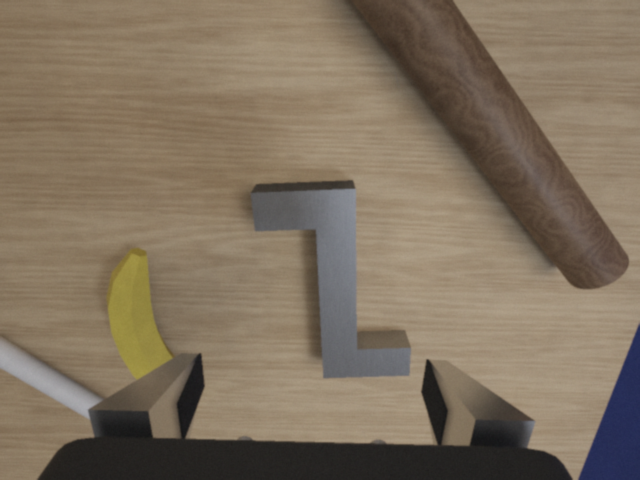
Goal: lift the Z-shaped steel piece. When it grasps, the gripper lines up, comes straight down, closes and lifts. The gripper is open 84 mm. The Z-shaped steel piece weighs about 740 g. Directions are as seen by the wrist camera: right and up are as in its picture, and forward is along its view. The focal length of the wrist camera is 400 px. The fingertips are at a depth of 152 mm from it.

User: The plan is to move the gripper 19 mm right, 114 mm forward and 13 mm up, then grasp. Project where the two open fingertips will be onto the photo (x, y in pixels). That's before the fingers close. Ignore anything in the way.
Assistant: (282, 294) and (408, 298)

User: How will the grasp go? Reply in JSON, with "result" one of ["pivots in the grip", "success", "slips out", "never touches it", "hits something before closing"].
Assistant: {"result": "success"}
